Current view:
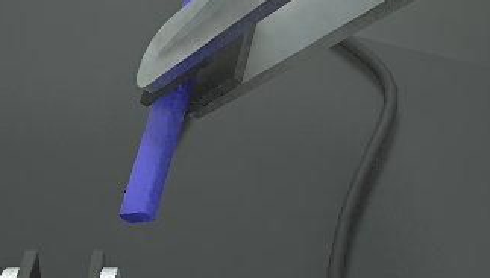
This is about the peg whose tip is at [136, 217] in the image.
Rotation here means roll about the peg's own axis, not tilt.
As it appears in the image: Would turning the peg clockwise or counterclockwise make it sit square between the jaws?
Counterclockwise
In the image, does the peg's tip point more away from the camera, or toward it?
Toward
